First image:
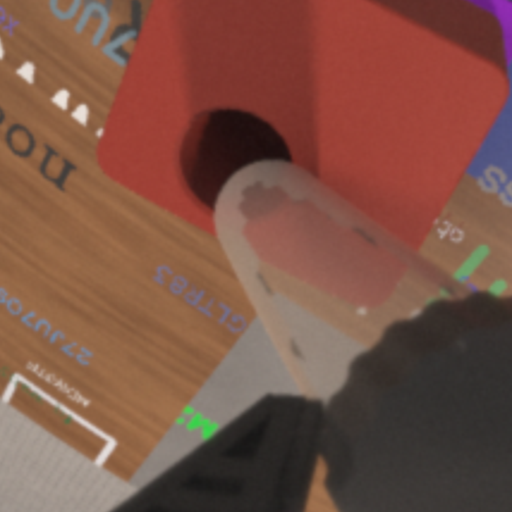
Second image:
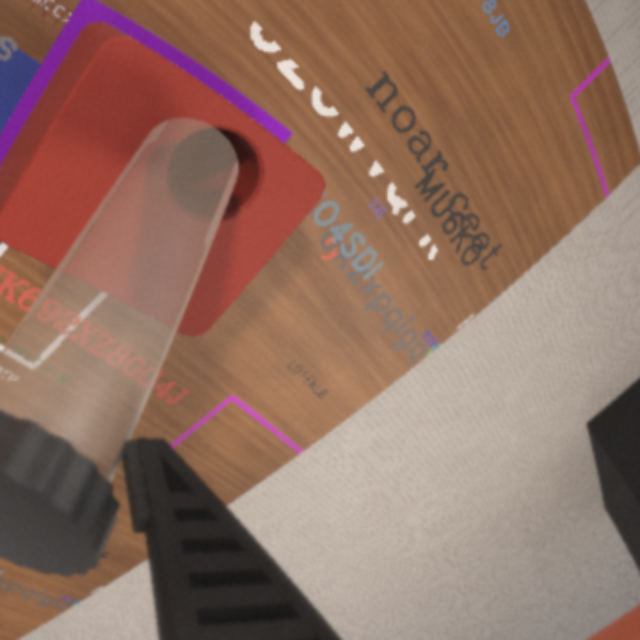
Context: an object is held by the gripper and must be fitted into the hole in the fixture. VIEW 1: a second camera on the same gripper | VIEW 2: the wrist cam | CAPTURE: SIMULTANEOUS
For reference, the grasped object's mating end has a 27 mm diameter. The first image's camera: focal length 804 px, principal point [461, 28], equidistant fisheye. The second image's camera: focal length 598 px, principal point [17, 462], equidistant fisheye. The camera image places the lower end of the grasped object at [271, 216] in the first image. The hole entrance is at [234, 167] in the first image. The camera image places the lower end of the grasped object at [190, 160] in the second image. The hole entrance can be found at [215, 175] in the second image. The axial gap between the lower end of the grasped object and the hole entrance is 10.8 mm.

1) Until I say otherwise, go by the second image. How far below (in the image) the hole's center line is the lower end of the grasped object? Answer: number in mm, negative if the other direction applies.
-7
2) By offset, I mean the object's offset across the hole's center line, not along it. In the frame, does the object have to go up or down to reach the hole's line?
It has to go down in the frame.
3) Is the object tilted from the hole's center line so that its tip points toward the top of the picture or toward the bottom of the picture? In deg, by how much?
up, 12.1 deg
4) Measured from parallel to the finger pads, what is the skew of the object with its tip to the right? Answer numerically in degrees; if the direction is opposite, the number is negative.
25.6
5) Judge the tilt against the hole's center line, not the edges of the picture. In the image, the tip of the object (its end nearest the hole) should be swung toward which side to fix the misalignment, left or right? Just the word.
left
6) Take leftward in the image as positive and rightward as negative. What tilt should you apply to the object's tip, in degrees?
25.6°
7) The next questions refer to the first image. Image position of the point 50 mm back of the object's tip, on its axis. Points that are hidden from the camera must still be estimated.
[327, 280]
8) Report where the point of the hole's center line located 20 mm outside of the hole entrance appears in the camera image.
[209, 202]
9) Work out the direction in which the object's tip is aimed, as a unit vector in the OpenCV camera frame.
[-0.41, -0.01, 0.91]
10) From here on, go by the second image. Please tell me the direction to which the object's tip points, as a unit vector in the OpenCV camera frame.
[0.43, -0.78, 0.45]
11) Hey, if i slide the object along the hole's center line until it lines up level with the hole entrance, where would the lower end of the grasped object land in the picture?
[181, 149]
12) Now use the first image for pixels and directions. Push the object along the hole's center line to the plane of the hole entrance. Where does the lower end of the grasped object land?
[281, 196]
